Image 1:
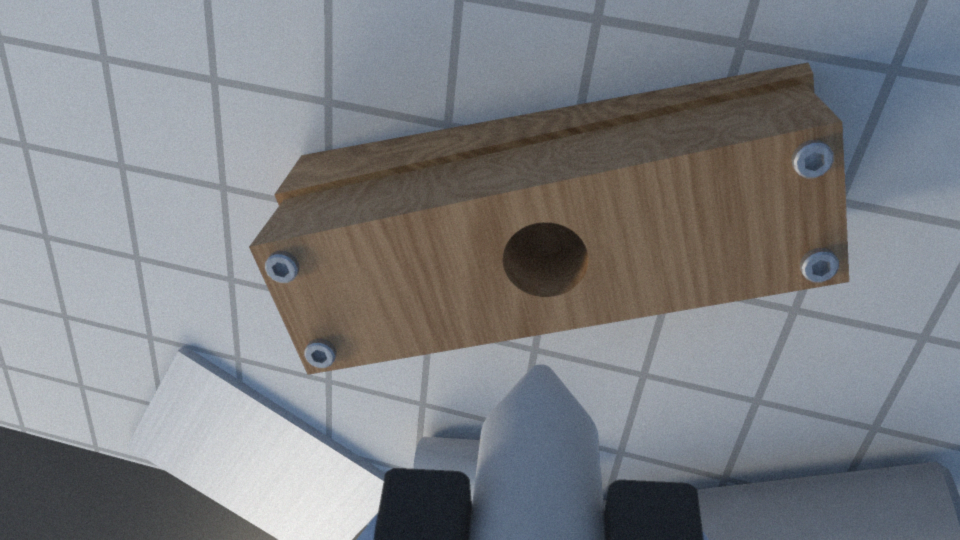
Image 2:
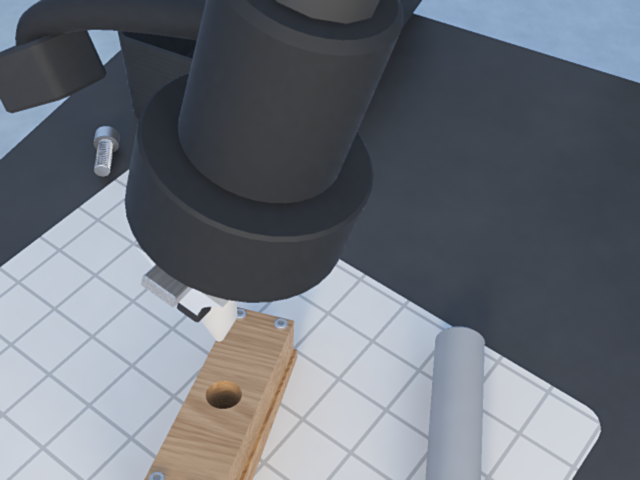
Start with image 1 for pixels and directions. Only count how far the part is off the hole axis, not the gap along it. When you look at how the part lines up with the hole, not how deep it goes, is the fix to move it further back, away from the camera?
Yes
